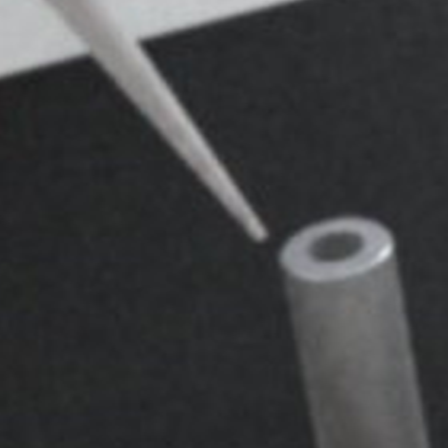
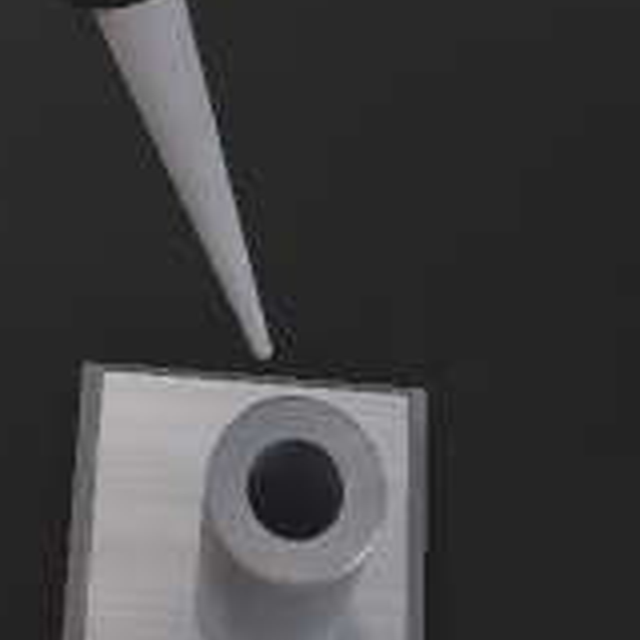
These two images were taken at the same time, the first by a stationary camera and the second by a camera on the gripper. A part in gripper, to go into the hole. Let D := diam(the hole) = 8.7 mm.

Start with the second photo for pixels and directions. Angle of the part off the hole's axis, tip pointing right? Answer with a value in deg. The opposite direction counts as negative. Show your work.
Tip at (262, 351)
30 mm back along its center line: (190, 147)
If it were straight, that would be at (275, 265)
The difference has a component of 79.6 px left
At about 12.04 px/mm, that's 79.6 / 12.04 = 6.6 mm
Its back end leans asin(6.6 / 30) = 13° that way, so its tip points right
Final answer: +13

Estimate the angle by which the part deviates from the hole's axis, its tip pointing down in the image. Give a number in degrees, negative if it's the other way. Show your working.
Tip at (262, 351)
30 mm back along its center line: (190, 147)
If it were straight, that would be at (275, 265)
The difference has a component of 128.2 px up in the image
At about 12.02 px/mm, that's 128.2 / 12.02 = 10.7 mm
Its back end leans asin(10.7 / 30) = 21° that way, so its tip points down in the image
Final answer: +21

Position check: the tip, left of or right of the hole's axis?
Left

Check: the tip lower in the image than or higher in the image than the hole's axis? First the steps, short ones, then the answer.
Tip at (262, 351), hole at (295, 489)
Gap along the axis ≈ 0.5 mm
Pushed straight in, it lands at (262, 352)
Its miss has a component of 137.3 px up in the image
Scale that way ≈ 11.54 px/mm
Offset = 137.3 / 11.54 = 11.9 mm
Final answer: Higher

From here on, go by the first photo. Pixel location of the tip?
(261, 237)

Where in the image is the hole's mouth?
(335, 246)

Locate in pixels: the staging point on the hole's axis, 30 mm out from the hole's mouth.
(300, 58)

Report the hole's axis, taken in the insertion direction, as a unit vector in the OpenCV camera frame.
[0.14, 0.92, 0.38]

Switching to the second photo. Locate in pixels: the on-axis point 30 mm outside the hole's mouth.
(312, 418)

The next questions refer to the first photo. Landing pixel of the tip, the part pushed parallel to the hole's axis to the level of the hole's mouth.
(262, 240)

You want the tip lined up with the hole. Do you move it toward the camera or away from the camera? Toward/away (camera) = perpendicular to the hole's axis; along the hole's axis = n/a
Toward

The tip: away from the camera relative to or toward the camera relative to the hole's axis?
Away

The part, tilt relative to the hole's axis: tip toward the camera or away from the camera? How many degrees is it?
Toward, 5 degrees

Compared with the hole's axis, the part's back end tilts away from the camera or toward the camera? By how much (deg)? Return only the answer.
Away, 5 degrees
